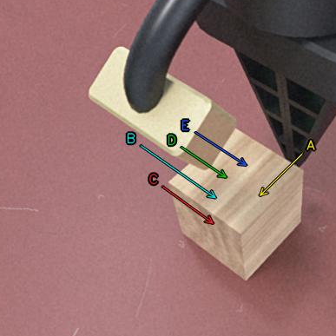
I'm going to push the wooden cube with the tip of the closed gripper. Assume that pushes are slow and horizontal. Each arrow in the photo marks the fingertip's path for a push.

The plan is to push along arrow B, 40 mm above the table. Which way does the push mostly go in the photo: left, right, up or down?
right

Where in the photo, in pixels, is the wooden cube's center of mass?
(239, 203)

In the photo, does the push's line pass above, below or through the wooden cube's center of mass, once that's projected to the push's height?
Below it

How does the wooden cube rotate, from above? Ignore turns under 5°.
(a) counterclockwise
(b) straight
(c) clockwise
a
